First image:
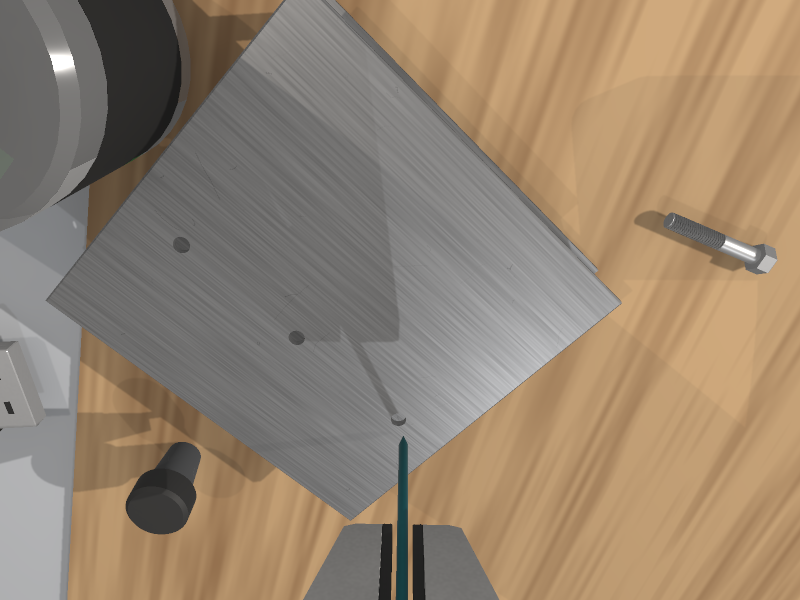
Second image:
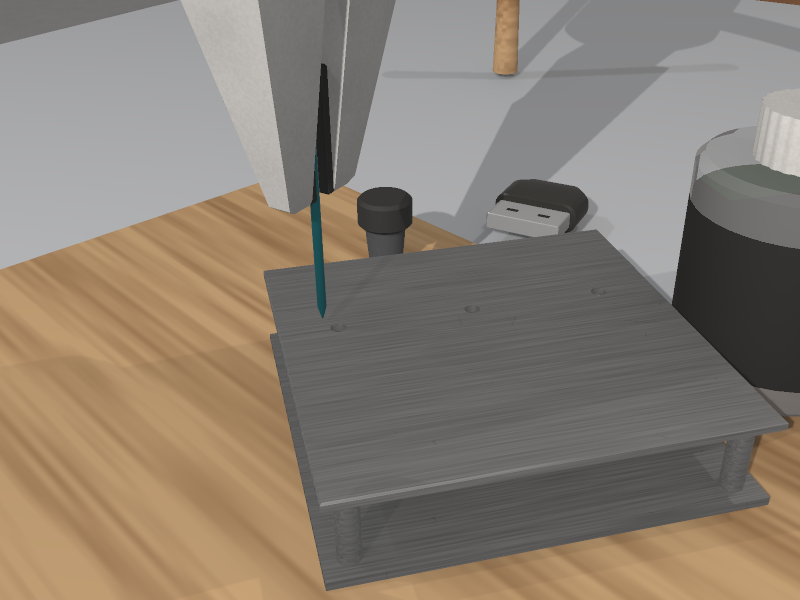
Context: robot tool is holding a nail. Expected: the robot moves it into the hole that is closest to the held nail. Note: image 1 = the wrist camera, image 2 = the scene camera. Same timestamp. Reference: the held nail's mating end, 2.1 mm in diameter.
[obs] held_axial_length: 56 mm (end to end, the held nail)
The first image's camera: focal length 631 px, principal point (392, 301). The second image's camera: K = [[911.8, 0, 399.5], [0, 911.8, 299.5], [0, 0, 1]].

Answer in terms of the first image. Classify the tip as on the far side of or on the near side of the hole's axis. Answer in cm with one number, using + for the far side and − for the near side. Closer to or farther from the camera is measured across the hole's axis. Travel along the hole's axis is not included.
+0.34
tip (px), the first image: (403, 436)
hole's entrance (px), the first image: (398, 419)
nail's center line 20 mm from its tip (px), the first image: (402, 496)
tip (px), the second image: (322, 318)
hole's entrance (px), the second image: (338, 327)
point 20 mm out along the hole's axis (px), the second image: (333, 248)
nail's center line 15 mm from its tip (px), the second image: (318, 259)
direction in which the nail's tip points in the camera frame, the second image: [0.01, 0.86, 0.50]
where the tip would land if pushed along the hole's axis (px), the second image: (323, 326)
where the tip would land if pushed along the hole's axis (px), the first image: (403, 431)

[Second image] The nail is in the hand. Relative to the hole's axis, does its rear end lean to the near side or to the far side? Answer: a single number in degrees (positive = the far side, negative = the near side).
0
